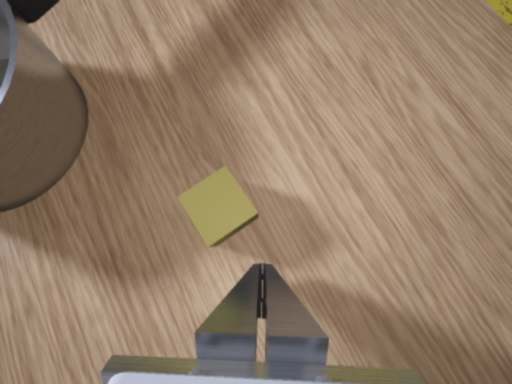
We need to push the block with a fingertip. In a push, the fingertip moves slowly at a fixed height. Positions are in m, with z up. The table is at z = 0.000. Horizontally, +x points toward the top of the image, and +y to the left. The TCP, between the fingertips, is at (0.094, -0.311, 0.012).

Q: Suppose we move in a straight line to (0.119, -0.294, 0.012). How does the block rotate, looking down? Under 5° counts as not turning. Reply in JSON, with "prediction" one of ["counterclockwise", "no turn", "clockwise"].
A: {"prediction": "no turn"}

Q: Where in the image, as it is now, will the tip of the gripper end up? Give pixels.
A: (232, 225)
